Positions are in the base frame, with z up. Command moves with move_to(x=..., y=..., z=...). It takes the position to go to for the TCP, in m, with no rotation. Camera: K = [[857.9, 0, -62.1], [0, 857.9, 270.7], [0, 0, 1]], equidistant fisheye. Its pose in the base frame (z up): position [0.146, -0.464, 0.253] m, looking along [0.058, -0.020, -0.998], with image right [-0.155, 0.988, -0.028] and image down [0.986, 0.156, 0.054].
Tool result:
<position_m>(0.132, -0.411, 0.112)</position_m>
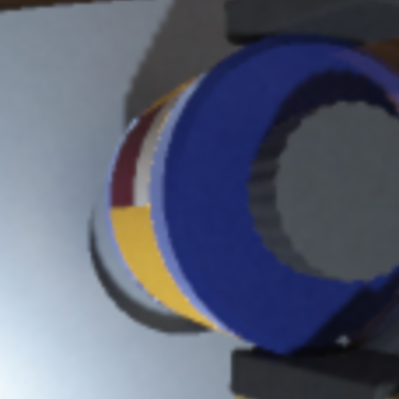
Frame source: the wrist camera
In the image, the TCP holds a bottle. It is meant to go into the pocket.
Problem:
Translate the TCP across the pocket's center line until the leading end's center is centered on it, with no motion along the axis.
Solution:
move_to(x=0.139, y=-0.407, z=0.112)
